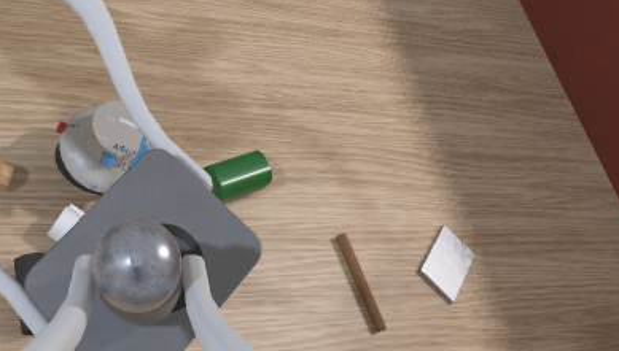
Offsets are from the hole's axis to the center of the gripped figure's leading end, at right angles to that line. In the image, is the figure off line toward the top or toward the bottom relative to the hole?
Toward the bottom
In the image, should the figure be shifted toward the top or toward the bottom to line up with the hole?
Toward the top
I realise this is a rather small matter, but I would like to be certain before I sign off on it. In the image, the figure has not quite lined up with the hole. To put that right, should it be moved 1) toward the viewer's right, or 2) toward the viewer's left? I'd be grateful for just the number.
1
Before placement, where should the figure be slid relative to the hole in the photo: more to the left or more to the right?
It should be slid more to the right.
